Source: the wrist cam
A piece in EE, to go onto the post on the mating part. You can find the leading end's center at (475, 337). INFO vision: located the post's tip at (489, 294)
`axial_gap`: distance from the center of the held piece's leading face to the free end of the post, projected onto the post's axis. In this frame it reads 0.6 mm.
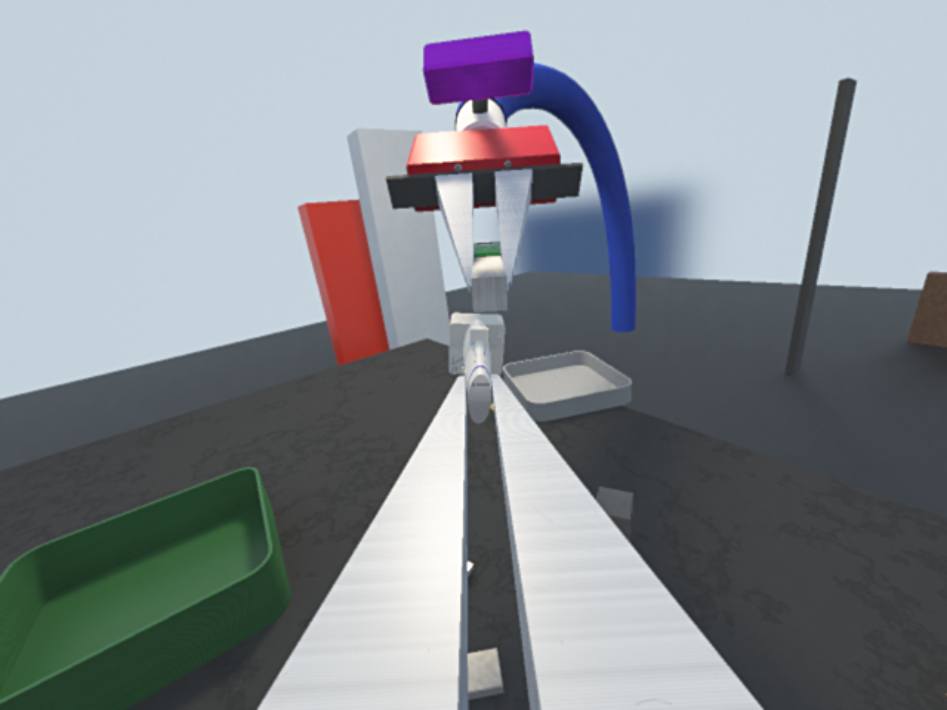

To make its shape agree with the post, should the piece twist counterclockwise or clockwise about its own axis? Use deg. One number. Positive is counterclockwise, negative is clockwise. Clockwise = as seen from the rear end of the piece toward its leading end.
5.9
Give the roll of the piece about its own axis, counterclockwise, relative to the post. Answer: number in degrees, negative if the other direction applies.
-5.9
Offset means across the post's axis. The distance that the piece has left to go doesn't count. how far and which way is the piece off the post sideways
6.2 mm left
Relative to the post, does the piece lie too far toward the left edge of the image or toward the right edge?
It lies too far toward the left edge.
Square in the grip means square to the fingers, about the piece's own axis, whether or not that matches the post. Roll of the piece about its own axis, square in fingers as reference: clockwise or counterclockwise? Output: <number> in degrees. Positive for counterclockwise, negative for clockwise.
-5.9
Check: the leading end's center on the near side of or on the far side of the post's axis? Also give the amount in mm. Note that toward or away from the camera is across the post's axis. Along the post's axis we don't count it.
Far side, 20.5 mm
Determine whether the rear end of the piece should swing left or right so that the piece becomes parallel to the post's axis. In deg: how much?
Left, 2.3 degrees
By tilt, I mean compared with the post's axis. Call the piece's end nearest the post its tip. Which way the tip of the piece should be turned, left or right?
It should be turned to the right.
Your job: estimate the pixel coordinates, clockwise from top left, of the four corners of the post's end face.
(471, 278), (506, 276), (507, 310), (473, 312)
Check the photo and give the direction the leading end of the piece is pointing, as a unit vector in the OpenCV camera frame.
[-0.02, -0.38, 0.93]
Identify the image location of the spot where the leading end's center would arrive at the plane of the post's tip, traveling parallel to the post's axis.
(475, 337)
